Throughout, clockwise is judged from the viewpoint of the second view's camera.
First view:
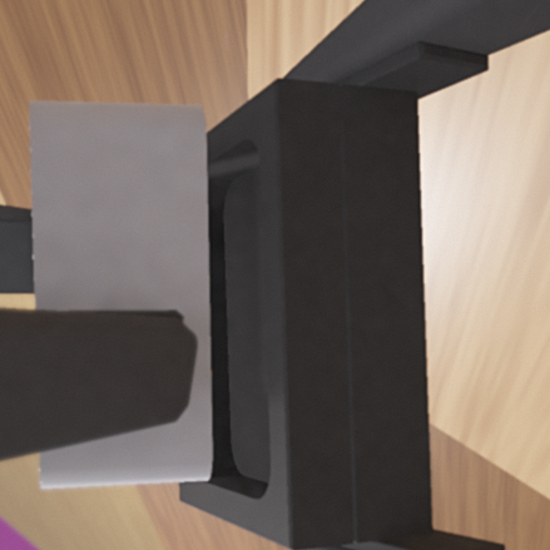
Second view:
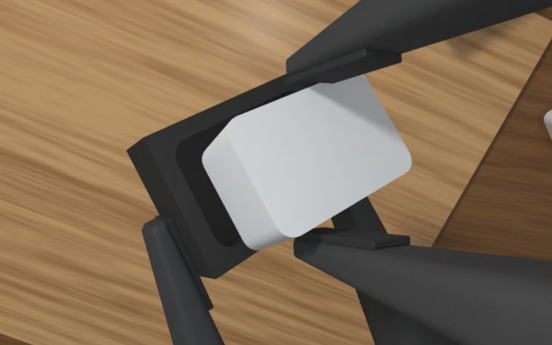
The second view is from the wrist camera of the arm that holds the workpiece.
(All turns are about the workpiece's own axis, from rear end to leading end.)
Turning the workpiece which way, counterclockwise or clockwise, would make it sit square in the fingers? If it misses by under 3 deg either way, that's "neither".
Clockwise
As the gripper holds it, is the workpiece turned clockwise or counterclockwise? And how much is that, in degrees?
22 deg counterclockwise
